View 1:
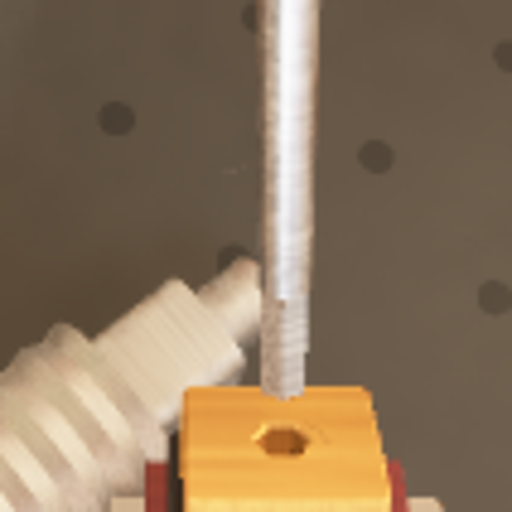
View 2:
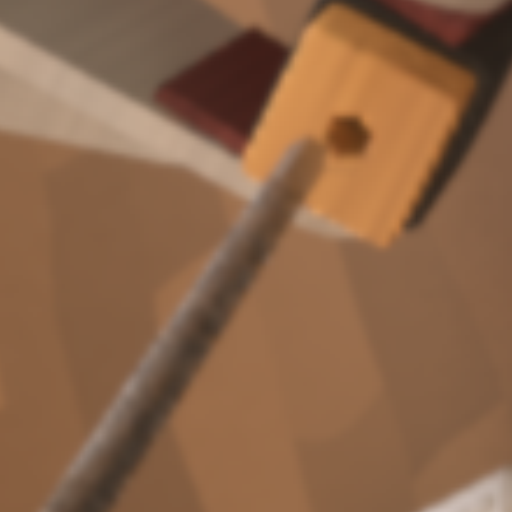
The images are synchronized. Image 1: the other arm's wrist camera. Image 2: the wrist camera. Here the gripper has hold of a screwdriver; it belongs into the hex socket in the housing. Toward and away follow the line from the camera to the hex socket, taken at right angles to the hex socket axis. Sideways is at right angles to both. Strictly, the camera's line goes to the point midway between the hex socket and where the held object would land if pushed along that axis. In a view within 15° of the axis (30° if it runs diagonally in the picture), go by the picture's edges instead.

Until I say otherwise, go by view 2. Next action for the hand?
Swing the screwdriver's rear end 3° to the left and 4° further from the camera, pivoting on its leading end. Roll it 23° clockwise, as seen from its rear end. Shift the screwdriver 2.1 mm to the right. Then push it straight in.

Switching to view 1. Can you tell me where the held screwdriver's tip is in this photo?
[283, 388]

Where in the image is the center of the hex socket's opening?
[282, 439]

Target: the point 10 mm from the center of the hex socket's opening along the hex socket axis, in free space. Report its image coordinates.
[291, 351]

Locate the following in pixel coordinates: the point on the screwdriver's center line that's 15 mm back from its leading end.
[285, 229]

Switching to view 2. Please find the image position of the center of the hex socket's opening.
[348, 137]

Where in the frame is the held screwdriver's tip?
[309, 154]

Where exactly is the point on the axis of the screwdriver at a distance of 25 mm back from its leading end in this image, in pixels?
[233, 271]

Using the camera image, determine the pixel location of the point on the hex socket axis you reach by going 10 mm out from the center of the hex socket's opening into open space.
[313, 181]

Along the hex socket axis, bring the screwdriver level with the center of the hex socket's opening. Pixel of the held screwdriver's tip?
[334, 123]

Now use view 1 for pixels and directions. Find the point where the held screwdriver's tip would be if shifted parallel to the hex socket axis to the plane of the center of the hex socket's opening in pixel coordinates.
[276, 452]
